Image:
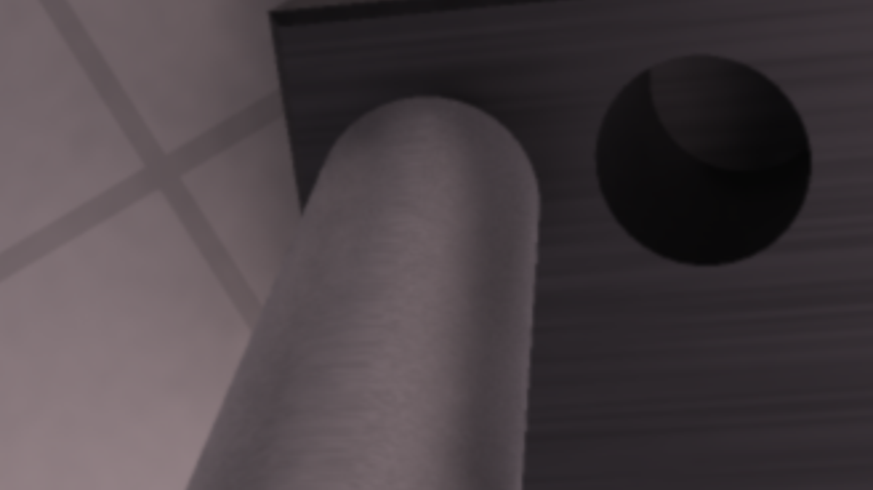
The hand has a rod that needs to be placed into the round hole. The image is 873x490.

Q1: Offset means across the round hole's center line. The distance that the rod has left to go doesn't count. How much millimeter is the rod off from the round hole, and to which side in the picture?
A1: 26 mm to the left

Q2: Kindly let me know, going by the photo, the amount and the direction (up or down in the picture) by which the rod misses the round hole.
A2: Down, 3 mm

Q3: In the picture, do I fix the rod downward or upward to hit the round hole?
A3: Fix it upward in the picture.

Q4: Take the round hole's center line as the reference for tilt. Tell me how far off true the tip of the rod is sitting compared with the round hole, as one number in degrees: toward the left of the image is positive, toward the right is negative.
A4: 10°
